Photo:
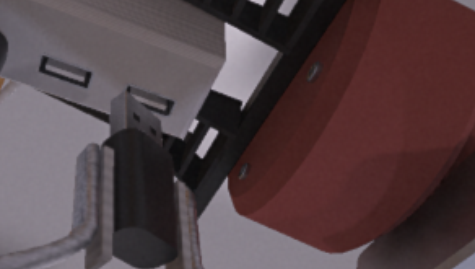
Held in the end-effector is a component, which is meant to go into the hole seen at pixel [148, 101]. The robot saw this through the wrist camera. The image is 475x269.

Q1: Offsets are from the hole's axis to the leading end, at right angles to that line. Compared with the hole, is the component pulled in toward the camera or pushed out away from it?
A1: Pulled in

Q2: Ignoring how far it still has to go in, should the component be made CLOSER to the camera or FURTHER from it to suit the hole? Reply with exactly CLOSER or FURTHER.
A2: FURTHER

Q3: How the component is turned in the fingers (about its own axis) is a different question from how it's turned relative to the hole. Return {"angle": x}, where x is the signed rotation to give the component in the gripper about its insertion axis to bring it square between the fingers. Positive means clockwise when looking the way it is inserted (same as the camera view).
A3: {"angle": -12.7}

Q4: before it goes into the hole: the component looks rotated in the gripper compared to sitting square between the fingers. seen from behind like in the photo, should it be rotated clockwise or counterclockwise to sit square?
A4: counterclockwise

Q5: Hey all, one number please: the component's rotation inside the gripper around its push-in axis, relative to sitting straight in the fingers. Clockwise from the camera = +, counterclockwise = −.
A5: 12.7°

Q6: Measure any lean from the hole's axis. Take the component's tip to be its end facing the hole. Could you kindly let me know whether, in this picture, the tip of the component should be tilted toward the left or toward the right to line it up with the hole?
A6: The tip should be tilted toward the right.

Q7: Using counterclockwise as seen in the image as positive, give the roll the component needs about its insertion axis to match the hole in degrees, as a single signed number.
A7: 30.5

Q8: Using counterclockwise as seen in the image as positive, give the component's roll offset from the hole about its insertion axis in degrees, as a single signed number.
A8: -30.5

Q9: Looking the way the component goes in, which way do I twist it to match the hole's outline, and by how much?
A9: Counterclockwise, 30.5°

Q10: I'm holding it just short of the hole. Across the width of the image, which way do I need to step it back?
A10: To the right.

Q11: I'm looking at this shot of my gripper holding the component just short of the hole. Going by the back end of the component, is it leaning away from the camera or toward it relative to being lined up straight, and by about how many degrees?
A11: Away from the camera, 6.6°

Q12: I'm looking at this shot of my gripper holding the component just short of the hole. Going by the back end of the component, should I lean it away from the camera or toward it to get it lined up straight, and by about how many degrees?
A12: Toward the camera, 6.6°

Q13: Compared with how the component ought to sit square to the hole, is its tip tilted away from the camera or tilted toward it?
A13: Toward it
